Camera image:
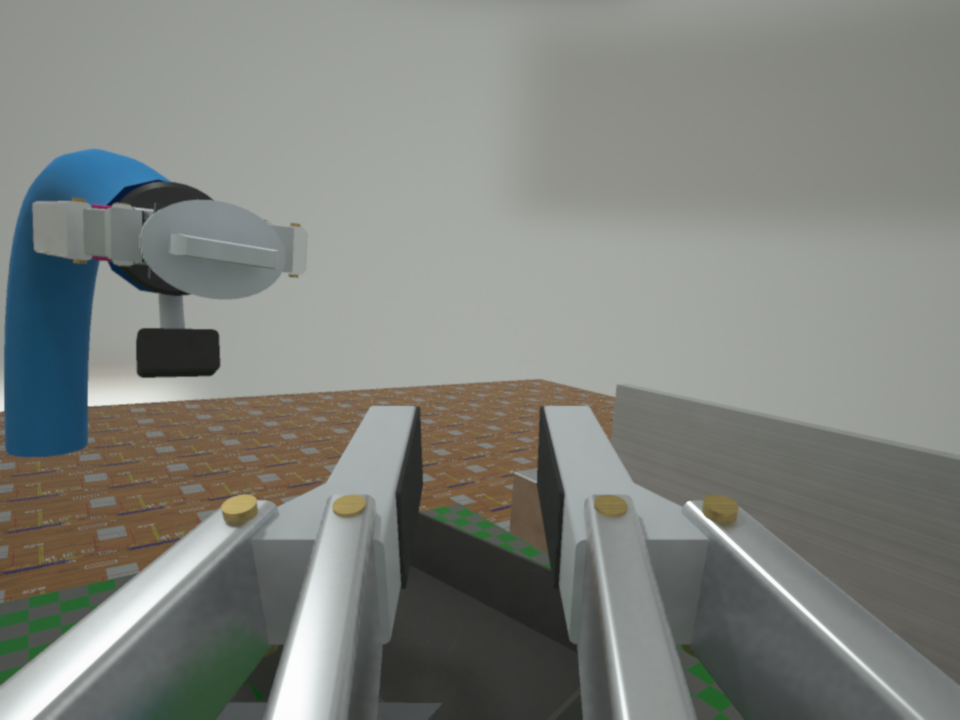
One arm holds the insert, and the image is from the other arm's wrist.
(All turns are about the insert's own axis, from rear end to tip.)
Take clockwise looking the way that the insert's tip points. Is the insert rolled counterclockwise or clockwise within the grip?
counterclockwise
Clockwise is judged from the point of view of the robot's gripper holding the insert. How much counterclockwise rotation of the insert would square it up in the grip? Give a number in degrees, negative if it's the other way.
-4
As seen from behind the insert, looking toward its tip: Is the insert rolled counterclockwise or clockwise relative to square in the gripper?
counterclockwise
